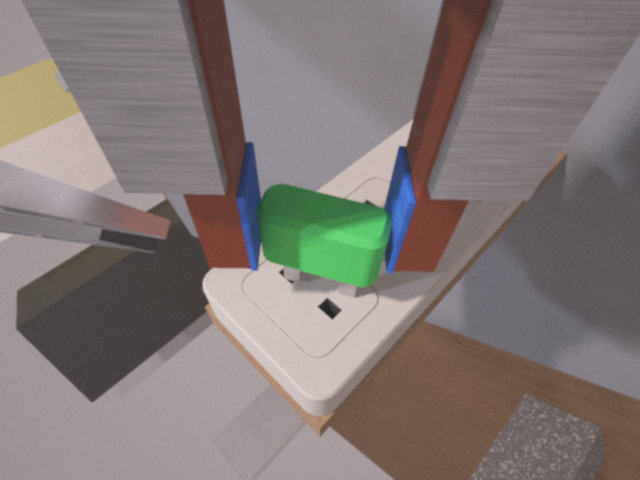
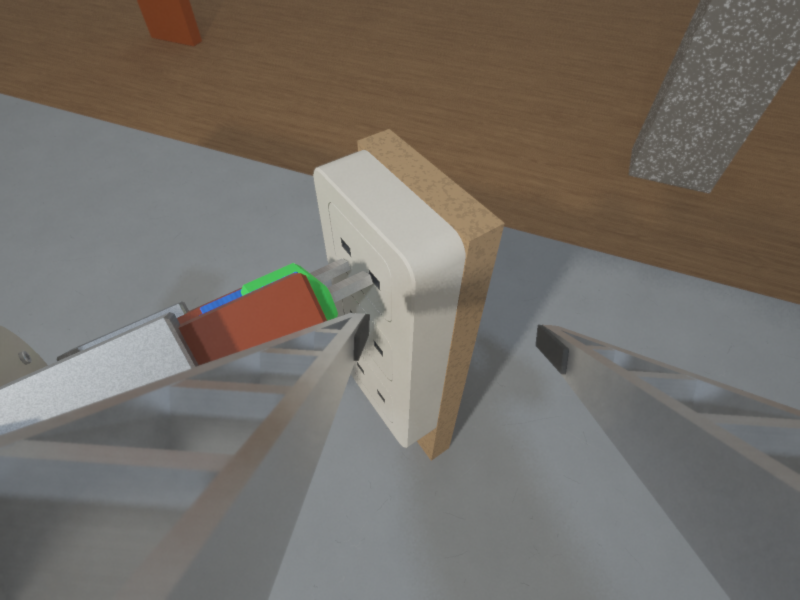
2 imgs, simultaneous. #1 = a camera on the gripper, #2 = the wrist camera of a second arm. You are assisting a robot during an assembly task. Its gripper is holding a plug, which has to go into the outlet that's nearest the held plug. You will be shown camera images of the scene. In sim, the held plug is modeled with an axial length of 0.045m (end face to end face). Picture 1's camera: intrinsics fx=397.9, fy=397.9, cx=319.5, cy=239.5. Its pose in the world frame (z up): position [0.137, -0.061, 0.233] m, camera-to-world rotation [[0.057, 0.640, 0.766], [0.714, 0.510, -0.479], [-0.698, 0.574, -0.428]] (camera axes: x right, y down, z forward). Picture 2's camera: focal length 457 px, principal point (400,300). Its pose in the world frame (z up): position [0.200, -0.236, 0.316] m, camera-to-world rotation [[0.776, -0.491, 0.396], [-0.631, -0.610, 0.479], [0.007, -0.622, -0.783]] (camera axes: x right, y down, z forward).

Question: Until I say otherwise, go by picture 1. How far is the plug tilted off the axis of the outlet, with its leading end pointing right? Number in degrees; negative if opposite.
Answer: -2
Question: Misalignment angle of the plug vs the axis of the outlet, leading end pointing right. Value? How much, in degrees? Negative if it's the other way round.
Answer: -2
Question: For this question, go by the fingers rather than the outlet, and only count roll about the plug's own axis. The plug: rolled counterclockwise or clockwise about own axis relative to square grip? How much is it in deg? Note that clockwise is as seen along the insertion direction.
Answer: clockwise, 17 deg
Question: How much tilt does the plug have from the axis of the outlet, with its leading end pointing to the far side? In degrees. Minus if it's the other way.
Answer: 1
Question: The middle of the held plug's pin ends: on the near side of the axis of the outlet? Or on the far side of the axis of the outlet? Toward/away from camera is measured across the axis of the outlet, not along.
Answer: far side
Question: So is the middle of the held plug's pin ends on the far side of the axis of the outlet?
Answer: yes
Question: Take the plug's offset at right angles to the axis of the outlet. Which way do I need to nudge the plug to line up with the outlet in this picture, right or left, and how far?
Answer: Left, 4 mm
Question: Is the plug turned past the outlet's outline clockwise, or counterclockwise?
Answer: counterclockwise
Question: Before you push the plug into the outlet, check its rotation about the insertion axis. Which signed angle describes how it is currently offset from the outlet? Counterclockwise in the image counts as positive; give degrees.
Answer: +27°
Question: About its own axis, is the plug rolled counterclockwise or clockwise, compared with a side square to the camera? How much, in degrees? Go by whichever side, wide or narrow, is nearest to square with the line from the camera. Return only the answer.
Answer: clockwise, 14 deg
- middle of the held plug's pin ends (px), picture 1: (320,284)
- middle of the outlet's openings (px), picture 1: (309,290)
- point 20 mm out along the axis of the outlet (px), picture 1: (308,262)
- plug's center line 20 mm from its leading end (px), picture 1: (321,255)
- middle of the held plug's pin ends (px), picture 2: (357,269)
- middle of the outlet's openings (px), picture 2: (359,263)
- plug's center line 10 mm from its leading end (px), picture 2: (336,279)
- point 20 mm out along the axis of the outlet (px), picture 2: (315,284)
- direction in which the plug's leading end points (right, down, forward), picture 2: [0.84, -0.43, 0.33]
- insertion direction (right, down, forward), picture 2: [0.82, -0.44, 0.36]
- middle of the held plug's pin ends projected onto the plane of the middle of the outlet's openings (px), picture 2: (358,269)
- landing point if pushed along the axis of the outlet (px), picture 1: (320,285)
